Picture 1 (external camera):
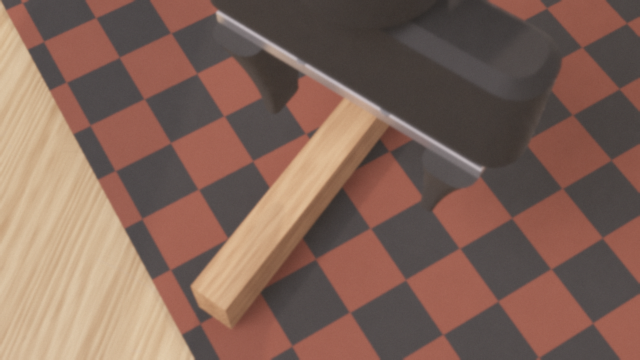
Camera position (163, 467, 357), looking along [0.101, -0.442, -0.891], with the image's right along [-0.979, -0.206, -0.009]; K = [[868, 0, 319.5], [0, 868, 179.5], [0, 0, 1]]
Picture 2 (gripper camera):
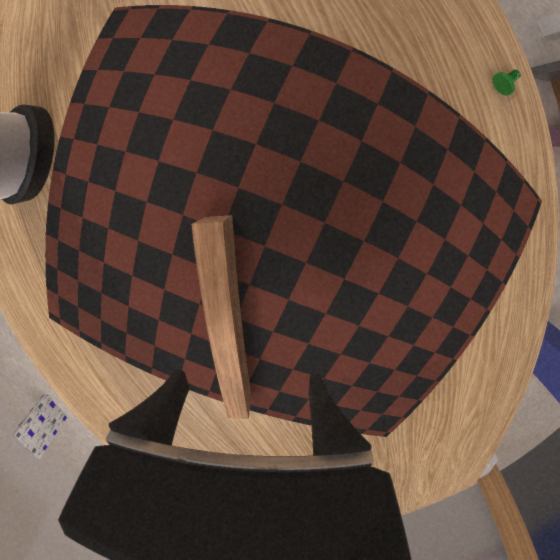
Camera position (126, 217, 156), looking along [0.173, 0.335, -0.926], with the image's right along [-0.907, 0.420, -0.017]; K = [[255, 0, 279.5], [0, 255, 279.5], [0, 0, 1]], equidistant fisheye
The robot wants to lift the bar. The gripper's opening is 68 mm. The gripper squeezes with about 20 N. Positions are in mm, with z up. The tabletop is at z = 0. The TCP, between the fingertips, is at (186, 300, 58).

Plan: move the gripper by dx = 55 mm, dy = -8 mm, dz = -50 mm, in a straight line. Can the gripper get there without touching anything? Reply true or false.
false
